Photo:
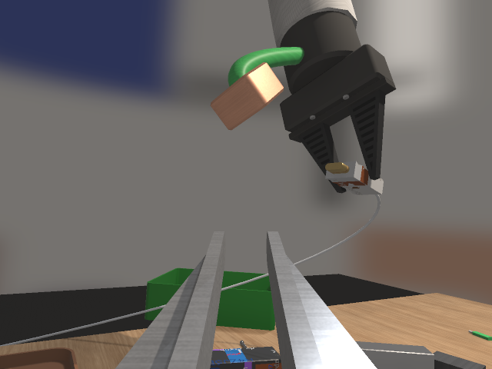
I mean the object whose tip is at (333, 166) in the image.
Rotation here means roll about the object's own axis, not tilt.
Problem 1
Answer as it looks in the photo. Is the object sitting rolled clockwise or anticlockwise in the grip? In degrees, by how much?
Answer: 19 degrees clockwise
